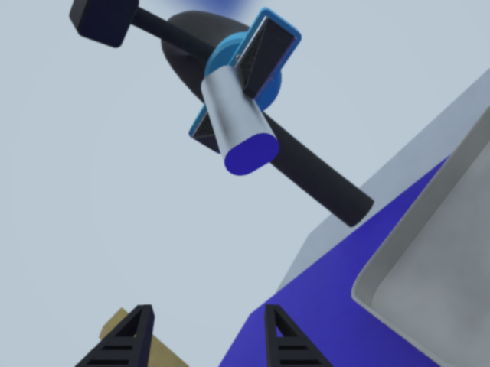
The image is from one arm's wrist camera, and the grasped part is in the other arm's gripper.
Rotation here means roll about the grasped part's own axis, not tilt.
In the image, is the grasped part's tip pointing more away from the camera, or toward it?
toward
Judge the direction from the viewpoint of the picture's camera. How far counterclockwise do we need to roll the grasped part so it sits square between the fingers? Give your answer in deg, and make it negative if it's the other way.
27
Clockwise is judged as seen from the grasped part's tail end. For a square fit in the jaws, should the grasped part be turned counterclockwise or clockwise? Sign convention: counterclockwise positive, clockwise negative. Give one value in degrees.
-27
